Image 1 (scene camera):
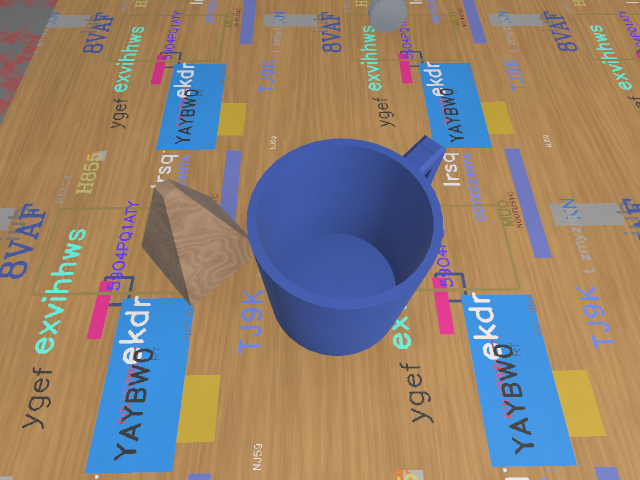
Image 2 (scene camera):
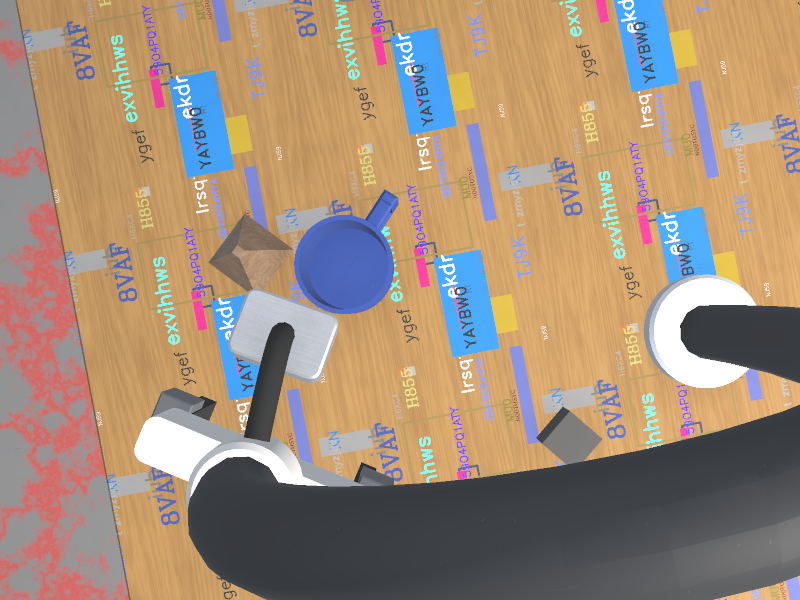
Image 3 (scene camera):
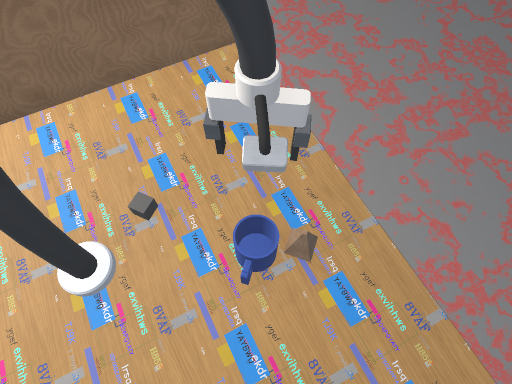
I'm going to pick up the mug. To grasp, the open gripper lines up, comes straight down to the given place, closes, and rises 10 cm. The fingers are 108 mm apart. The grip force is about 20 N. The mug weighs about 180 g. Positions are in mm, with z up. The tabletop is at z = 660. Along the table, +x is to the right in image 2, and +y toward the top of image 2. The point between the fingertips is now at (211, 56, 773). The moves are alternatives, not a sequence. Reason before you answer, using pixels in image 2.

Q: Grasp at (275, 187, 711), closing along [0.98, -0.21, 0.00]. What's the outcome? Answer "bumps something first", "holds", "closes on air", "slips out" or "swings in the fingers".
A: Open fingertips: (308, 247) and (448, 277)
Their height above the table: 51 mm
Way in: a finger hits the mug at (302, 247).
Answer: bumps something first

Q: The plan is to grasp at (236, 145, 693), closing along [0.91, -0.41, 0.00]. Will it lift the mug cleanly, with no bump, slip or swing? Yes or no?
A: Open fingertips: (264, 289) and (391, 346)
Their height above the table: 33 mm
Way in: clear.
The fingers overlap it by 48 mm from their tips.
They meet a corner or a slope.
That's too steep for friction to hold.
Answer: No
